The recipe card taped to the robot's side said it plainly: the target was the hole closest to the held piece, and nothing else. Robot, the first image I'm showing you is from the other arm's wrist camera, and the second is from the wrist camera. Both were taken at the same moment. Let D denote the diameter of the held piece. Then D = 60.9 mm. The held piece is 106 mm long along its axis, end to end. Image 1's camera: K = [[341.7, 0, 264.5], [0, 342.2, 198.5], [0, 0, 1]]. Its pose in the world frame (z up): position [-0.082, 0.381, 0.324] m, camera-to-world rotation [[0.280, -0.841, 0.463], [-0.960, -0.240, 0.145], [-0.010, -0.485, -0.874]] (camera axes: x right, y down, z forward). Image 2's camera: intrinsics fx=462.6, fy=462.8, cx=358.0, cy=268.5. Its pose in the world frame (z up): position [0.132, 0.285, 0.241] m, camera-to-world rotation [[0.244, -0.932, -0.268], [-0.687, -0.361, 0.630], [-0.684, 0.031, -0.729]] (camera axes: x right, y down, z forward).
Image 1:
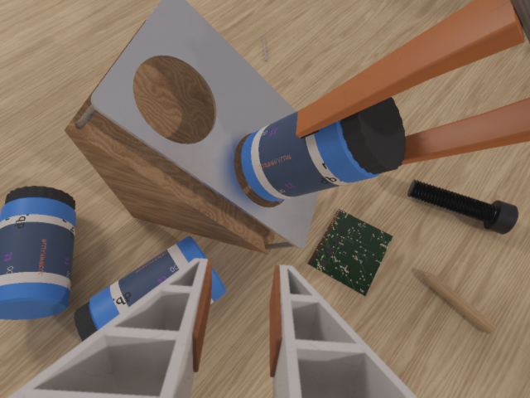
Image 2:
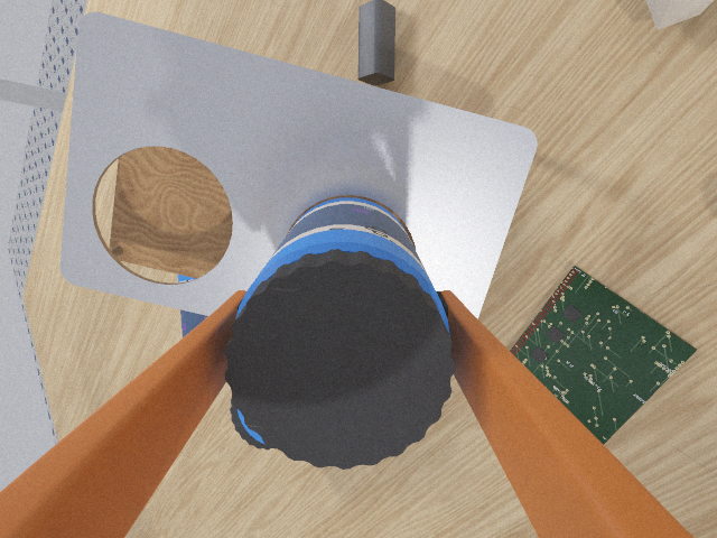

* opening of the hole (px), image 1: (264, 169)
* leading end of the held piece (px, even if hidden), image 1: (268, 166)
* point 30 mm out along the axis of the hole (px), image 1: (290, 160)
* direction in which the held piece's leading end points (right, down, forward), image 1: [-0.67, 0.17, 0.72]
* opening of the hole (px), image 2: (349, 263)
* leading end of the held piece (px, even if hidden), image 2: (348, 261)
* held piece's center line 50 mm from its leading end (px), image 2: (345, 297)
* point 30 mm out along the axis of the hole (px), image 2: (347, 282)
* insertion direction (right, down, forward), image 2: [0.00, -0.28, 0.96]
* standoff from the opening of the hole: 4.1 mm
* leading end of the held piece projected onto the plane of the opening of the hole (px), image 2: (348, 259)
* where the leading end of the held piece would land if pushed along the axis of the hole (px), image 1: (264, 167)
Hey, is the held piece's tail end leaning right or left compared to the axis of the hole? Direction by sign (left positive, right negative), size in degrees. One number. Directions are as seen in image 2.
-0.1
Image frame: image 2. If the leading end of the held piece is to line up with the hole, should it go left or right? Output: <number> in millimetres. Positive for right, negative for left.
0.4
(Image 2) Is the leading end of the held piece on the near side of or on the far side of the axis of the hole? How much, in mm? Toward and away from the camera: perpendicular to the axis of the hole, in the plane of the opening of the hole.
near side, 1.9 mm
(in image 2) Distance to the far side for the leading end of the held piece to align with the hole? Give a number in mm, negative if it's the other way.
1.9
